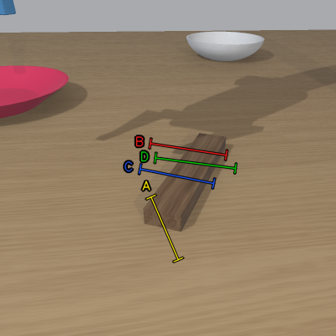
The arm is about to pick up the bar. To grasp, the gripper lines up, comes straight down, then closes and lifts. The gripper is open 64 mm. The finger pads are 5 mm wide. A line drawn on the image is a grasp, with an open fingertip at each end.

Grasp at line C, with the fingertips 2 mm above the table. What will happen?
It's held firmly, and lifts cleanly.
